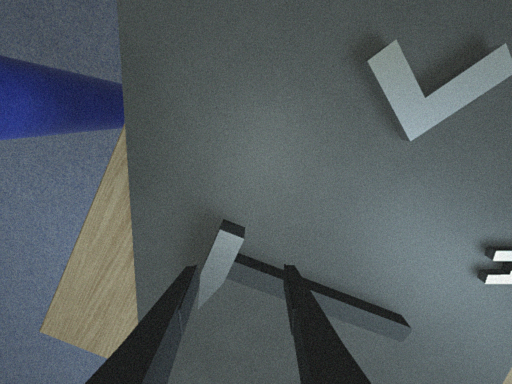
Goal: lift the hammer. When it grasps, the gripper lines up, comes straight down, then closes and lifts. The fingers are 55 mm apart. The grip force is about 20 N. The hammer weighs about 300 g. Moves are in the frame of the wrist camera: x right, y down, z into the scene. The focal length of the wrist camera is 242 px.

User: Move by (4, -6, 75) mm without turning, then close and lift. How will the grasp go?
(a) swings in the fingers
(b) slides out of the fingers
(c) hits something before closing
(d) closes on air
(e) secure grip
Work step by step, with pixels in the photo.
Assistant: Open fingertips: (221, 241) and (279, 241)
Their height above the table: 0 mm
Way in: a finger hits the hammer at (217, 246).
Answer: c

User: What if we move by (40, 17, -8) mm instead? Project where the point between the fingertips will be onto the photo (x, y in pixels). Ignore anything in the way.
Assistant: (305, 307)

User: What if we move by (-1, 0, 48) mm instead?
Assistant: (243, 255)

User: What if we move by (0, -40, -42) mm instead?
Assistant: (235, 221)

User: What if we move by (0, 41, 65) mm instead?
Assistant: (245, 294)
